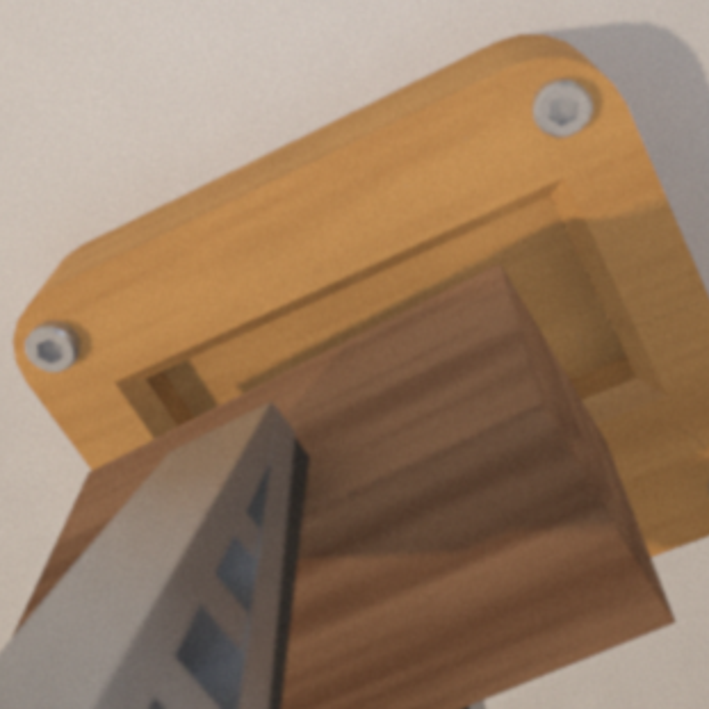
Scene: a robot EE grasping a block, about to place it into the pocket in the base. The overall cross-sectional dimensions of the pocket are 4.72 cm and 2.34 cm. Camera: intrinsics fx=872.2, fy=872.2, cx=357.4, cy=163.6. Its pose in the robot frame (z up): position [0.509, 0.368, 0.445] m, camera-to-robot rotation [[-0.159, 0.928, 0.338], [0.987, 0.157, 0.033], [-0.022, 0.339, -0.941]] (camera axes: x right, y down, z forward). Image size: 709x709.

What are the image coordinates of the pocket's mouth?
[389, 389]

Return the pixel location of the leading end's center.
[343, 456]

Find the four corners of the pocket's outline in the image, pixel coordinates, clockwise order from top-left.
[140, 389], [554, 203], [642, 388], [249, 546]

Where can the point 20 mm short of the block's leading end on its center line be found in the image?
[333, 628]

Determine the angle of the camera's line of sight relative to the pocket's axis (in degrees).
34.3 degrees

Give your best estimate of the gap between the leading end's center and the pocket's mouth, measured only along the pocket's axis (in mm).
7.7 mm

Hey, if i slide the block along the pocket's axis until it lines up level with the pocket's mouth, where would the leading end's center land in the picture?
[346, 409]

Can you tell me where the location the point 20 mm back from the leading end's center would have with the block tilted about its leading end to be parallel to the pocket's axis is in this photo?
[333, 628]

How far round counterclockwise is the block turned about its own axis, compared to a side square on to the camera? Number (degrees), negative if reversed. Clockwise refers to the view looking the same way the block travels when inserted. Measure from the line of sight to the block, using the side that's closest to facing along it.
33.8

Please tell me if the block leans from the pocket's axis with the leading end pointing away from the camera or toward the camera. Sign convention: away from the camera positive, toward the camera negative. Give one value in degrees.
0.0

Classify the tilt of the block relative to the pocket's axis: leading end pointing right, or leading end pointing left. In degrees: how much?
0.0 degrees

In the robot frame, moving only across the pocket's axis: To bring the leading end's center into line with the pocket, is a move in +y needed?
yes

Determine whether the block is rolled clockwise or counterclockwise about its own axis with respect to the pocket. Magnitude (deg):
counterclockwise, 3.4 degrees

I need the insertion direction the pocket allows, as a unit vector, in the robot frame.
[0.00, 0.00, -1.00]

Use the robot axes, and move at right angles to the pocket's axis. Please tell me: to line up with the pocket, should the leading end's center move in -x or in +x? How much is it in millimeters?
-x, 3.2 mm

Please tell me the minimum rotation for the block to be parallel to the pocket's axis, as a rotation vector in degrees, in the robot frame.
[0, 0, 0]

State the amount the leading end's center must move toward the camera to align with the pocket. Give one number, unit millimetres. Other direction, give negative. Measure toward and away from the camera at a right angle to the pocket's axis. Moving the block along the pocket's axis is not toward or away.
2.6

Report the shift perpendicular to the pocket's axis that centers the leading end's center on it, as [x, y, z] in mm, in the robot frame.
[-3.2, 4.1, 0.0]
